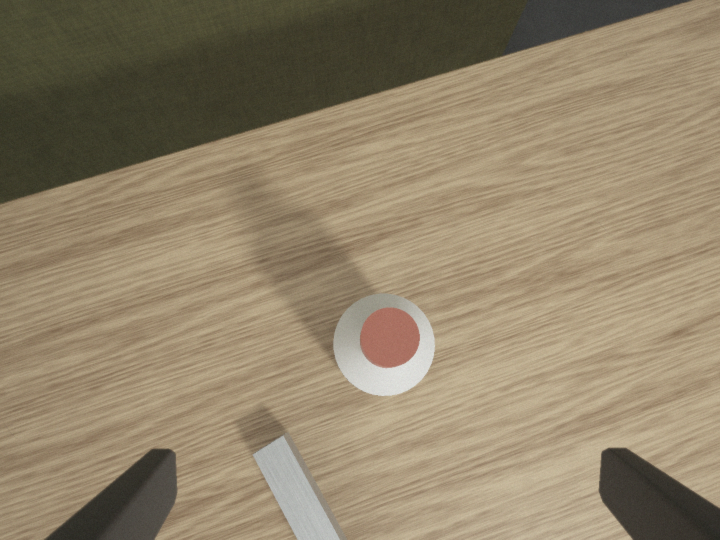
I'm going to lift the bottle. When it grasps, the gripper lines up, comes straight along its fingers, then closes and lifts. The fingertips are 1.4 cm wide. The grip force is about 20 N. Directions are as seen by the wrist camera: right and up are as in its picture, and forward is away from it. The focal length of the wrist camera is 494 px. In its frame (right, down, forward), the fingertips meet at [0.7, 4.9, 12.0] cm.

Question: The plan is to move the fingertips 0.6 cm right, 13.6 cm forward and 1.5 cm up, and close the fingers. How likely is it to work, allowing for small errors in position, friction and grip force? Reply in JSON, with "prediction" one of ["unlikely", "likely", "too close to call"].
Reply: {"prediction": "likely"}

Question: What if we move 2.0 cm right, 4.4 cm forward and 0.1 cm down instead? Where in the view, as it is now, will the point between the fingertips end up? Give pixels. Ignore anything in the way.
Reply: [441, 421]

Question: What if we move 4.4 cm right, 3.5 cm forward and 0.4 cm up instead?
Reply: [522, 413]

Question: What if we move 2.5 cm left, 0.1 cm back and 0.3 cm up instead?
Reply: [288, 459]

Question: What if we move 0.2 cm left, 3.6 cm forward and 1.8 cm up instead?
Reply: [375, 367]
